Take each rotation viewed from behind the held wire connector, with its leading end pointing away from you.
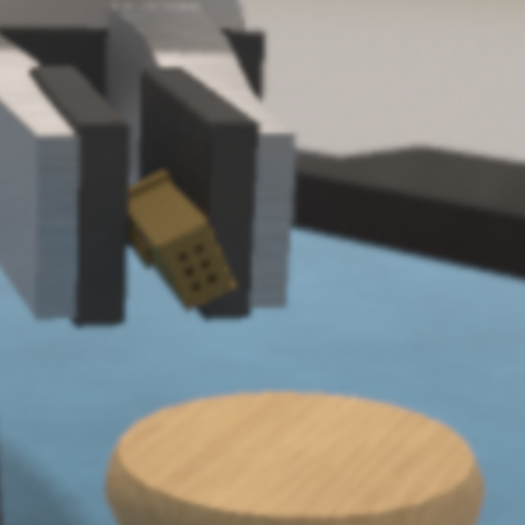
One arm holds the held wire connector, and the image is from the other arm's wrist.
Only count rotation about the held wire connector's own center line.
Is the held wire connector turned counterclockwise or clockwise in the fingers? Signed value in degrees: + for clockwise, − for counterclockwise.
25
